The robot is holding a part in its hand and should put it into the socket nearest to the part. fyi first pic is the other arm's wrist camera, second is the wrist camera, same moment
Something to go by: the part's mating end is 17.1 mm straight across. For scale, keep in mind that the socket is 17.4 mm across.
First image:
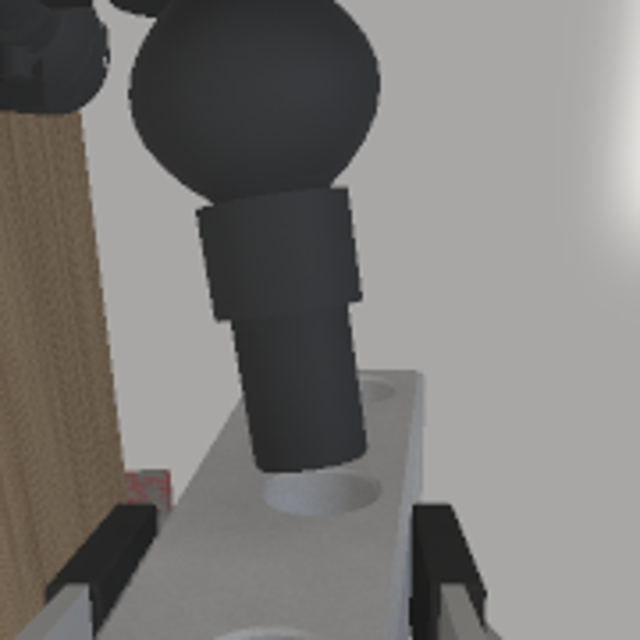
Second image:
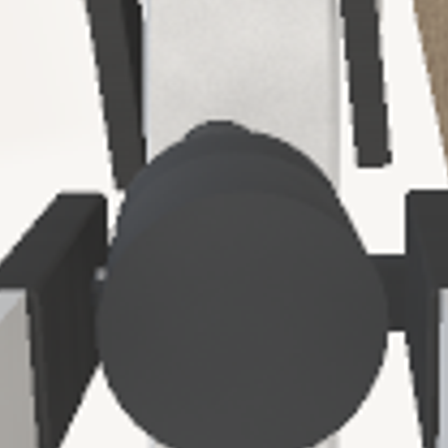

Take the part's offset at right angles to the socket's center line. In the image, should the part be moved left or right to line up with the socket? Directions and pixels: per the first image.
Right
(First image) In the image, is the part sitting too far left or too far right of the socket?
Left
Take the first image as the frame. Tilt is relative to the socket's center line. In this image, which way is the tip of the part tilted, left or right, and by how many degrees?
Right, 6.7 degrees
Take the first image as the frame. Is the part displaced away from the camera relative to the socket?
No
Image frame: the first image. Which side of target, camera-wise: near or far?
Near.
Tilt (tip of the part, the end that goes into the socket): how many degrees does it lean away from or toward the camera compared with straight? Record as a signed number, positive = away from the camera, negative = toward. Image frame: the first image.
-10.8°
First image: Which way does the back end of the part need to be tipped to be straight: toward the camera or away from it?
The back end needs to be tipped toward the camera.
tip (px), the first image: [312, 460]
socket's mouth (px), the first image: [321, 489]
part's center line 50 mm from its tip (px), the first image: [256, 98]
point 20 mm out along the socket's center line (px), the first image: [317, 362]
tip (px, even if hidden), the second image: [219, 164]
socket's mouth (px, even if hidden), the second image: [218, 174]
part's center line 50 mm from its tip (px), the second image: [231, 246]
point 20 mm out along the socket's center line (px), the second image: [205, 183]
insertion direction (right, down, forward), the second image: [0.04, -0.11, 0.99]
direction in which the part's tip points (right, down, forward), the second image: [-0.10, -0.27, 0.96]
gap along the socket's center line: 5.8 mm
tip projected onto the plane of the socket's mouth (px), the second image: [223, 162]
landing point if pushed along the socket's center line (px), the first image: [313, 495]
